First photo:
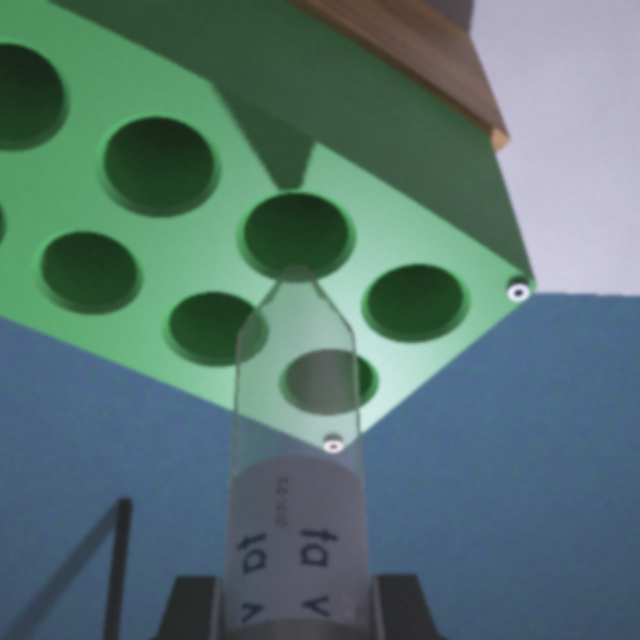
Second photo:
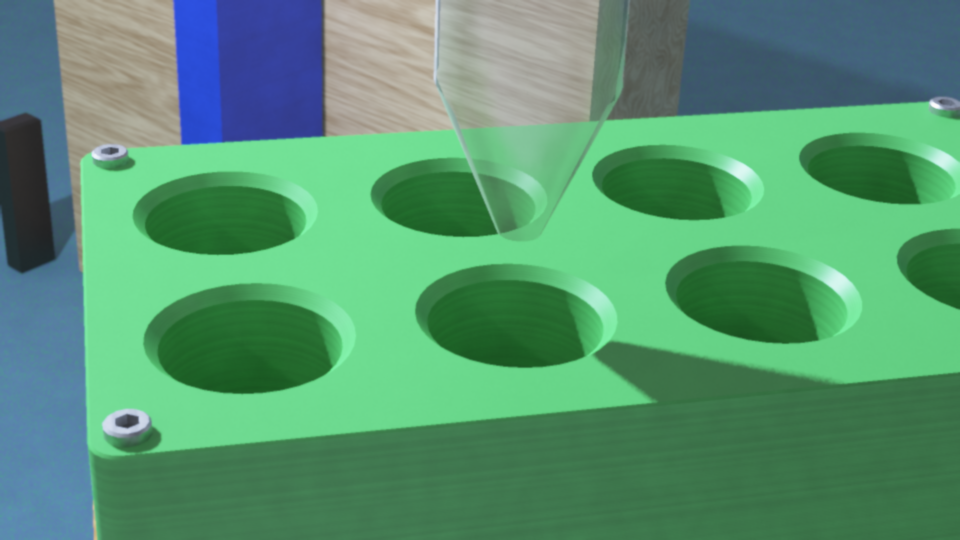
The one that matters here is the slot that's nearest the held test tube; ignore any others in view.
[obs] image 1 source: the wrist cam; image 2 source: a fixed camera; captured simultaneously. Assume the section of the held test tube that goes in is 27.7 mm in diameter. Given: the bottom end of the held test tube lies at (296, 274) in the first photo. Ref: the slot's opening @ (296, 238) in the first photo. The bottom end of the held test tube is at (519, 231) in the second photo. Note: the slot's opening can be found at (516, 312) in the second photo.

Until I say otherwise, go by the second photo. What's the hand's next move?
It's lined up and straight, so push it straight in.
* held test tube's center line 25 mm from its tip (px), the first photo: (296, 344)
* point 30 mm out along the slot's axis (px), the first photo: (296, 314)
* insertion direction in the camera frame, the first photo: [-0.02, -0.84, 0.54]
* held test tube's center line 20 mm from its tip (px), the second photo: (526, 111)
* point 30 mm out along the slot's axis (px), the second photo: (526, 141)
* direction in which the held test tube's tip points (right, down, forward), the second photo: [-0.04, 0.88, 0.48]
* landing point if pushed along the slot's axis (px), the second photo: (514, 312)
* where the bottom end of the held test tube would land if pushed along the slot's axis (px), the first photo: (296, 239)
